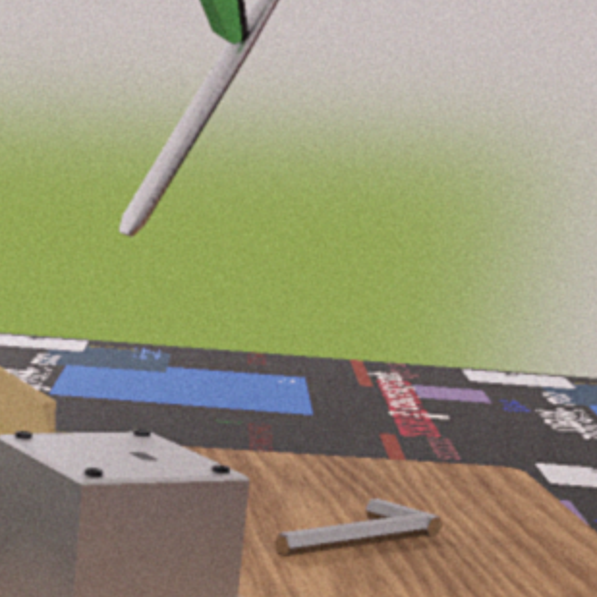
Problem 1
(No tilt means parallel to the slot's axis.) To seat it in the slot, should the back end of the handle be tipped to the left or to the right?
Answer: left
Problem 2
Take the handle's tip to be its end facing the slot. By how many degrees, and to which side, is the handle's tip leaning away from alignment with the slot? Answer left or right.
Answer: 27 degrees, left
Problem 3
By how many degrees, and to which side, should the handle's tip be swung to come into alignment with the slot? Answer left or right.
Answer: 27 degrees, right
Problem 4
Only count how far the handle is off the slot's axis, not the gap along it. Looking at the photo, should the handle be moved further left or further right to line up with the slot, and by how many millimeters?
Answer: Further right, 9 mm
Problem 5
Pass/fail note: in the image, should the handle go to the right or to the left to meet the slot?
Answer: To the right
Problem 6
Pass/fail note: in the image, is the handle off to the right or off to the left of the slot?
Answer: Off to the left
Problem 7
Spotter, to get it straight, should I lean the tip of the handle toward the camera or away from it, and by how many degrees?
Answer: Away from the camera, 11°
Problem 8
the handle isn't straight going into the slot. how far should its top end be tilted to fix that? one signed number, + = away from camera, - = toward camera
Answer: -11°
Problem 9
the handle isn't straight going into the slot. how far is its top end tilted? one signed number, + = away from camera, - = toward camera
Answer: +11°
